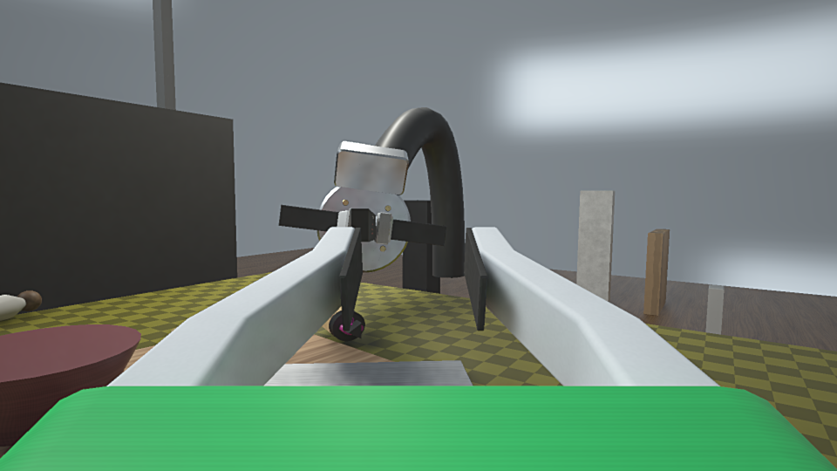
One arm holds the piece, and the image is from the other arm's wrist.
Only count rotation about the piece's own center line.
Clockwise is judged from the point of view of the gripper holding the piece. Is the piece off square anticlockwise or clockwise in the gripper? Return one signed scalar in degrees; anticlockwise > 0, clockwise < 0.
-7
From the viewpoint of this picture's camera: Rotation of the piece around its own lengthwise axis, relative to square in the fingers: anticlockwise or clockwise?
Anticlockwise
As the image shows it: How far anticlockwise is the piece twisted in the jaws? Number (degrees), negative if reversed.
7
